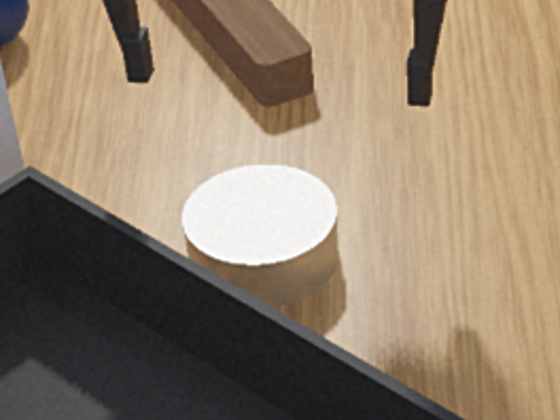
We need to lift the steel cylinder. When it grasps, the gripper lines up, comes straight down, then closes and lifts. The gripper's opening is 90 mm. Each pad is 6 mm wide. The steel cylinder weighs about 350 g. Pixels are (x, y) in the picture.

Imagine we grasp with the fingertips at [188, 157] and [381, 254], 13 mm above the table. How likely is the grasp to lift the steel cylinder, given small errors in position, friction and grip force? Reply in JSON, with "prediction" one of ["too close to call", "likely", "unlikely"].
{"prediction": "too close to call"}
